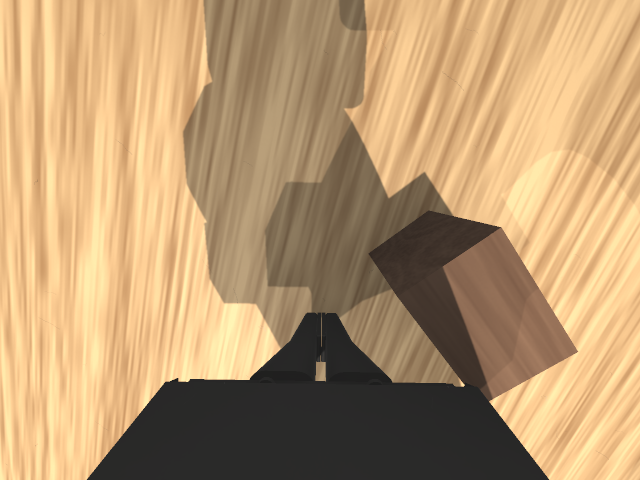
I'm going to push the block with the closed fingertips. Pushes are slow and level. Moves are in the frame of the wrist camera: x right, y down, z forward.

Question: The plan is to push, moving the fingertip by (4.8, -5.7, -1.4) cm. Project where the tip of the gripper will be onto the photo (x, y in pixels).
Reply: (421, 215)

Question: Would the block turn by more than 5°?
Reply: Yes.

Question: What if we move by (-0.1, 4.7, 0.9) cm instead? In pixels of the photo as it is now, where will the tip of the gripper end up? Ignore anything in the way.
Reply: (318, 399)

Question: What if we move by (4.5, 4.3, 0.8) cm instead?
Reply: (399, 393)

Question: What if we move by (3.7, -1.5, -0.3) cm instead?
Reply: (390, 297)

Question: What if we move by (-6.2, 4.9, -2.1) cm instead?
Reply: (183, 450)
